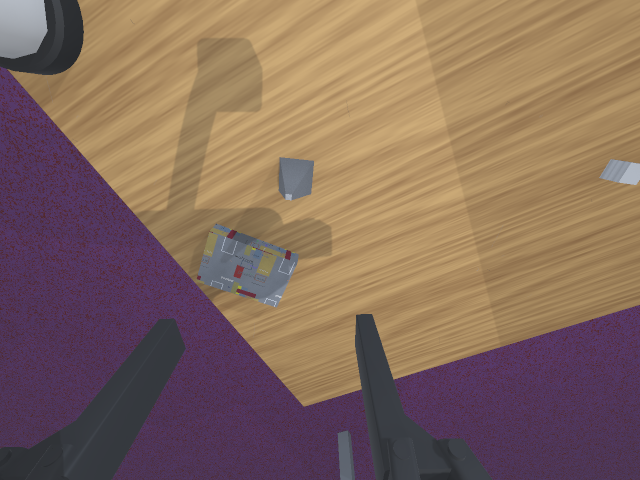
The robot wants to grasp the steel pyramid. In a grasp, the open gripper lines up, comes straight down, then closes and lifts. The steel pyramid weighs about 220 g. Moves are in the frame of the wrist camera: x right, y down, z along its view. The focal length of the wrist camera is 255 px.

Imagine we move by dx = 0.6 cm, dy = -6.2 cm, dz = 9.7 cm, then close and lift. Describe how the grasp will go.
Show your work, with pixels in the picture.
Open fingertips: (248, 221) and (346, 219)
Their height above the table: 4.4 cm
Way in: clear.
Between the pads: nothing. They close 1.0 cm to the side of it.
Answer: The fingers miss it, and close on air.
